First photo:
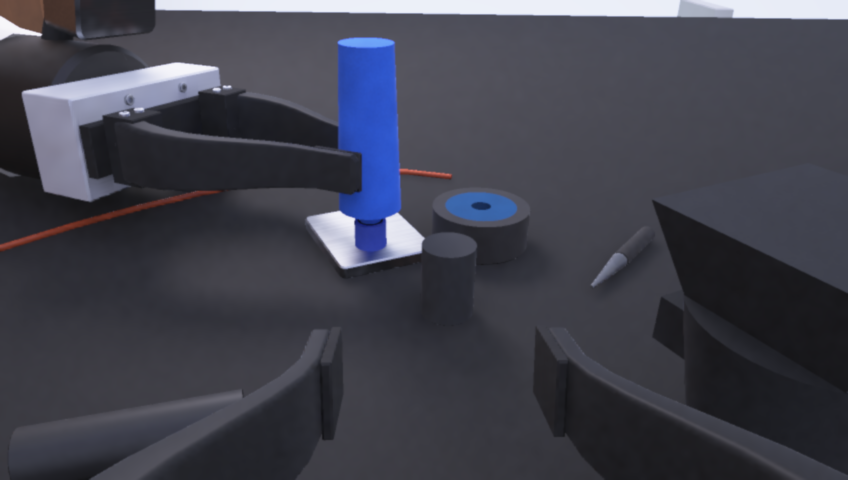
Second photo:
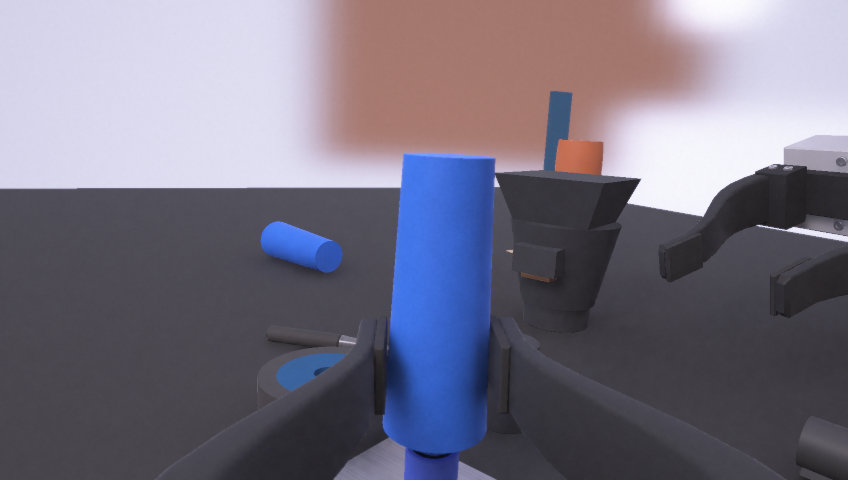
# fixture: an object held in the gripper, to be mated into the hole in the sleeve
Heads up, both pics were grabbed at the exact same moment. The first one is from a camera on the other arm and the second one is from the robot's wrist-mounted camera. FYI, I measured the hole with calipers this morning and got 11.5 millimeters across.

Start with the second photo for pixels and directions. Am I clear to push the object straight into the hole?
Yes. It's lined up and straight, so push it straight in.
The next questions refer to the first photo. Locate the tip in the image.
(370, 219)
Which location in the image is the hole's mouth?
(370, 219)
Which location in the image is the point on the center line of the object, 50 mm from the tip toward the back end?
(367, 109)
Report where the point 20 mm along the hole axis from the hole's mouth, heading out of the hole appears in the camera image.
(369, 177)
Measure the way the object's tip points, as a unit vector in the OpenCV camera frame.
[-0.02, 0.89, 0.45]
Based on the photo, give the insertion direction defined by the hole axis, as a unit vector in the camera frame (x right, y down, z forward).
[-0.02, 0.89, 0.45]
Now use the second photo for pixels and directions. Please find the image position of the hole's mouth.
(432, 446)
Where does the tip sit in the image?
(433, 445)
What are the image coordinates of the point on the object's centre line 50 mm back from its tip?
(443, 263)
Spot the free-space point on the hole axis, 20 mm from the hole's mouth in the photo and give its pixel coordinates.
(436, 376)
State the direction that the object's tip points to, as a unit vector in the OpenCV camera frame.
[-0.05, 0.98, 0.19]
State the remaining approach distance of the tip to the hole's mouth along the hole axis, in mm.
0.2 mm
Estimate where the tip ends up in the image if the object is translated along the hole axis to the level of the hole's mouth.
(433, 446)
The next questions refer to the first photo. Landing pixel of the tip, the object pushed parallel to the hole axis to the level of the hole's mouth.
(370, 220)
